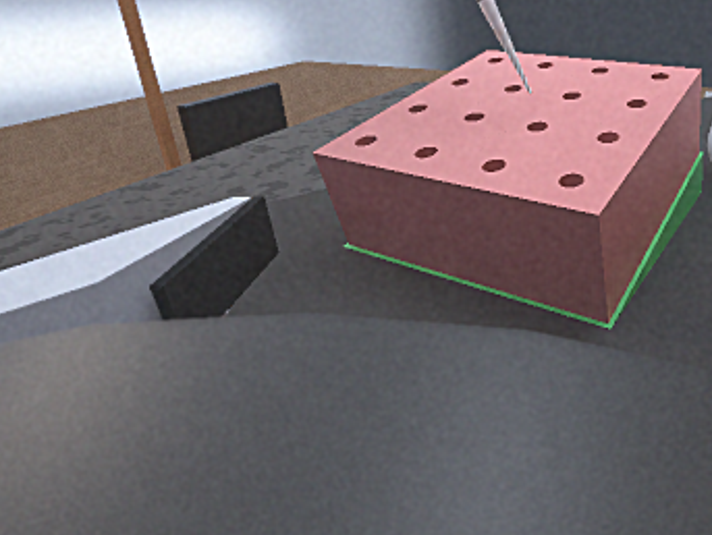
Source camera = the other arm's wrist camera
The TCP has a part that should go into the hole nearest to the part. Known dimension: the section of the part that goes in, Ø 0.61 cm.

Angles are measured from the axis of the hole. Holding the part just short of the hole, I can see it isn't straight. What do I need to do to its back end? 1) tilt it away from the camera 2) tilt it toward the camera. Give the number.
2
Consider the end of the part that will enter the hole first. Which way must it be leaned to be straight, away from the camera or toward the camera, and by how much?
Away from the camera, 27°
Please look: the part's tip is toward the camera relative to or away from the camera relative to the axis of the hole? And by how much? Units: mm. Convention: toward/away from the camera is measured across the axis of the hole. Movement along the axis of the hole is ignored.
away, 10 mm
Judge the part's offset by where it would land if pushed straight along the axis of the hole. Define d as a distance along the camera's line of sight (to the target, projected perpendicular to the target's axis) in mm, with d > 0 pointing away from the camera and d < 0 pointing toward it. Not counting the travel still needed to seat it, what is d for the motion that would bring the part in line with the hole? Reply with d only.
-10
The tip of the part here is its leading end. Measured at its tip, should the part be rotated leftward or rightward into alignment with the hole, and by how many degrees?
Leftward, 18°
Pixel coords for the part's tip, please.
(530, 93)
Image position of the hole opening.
(537, 126)
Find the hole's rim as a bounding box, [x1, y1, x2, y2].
[526, 121, 548, 131]
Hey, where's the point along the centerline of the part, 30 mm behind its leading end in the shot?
(497, 24)
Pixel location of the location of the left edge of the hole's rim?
(526, 128)
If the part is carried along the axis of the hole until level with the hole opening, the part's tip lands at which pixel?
(534, 116)
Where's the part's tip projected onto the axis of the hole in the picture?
(534, 103)
